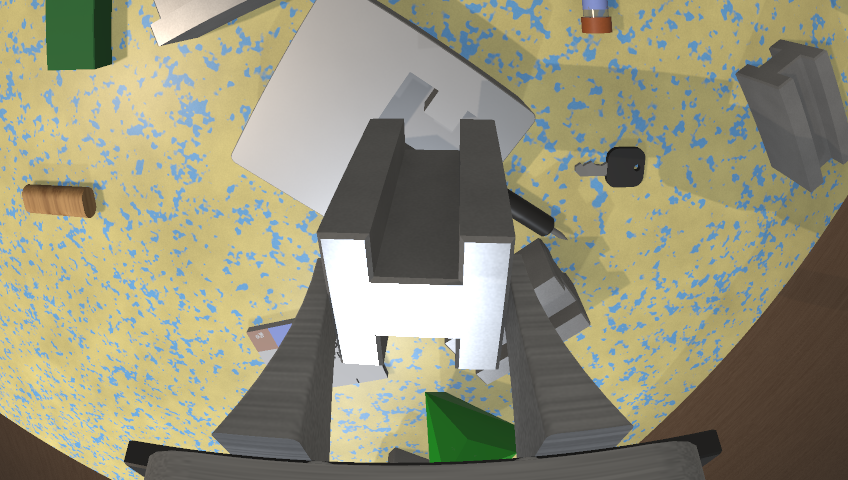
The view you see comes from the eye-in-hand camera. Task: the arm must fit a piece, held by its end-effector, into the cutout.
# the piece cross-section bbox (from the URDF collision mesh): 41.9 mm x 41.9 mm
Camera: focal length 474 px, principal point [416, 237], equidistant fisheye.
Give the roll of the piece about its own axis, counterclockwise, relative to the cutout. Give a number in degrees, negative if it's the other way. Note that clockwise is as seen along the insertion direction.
35
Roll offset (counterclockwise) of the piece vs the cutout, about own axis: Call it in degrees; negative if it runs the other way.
35
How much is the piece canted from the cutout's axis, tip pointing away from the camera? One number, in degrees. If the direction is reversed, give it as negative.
-6
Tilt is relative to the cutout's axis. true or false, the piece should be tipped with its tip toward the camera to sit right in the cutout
false
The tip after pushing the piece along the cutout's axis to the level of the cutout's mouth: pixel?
[432, 138]
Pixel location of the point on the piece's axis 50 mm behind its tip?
[423, 256]
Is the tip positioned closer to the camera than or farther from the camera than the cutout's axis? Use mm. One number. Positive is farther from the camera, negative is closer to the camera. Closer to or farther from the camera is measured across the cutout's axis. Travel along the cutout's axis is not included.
-1.5
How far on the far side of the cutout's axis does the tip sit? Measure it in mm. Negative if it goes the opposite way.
-1.5
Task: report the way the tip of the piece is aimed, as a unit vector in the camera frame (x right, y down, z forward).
[0.08, -0.56, 0.82]
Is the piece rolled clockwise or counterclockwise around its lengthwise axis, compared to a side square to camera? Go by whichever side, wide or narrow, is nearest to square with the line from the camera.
Counterclockwise
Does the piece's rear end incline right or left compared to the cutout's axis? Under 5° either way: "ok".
ok
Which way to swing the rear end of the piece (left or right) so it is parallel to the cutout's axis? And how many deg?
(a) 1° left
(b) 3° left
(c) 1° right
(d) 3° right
d
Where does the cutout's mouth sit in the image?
[424, 141]
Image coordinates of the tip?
[432, 172]
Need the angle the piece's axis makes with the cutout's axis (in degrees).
7°
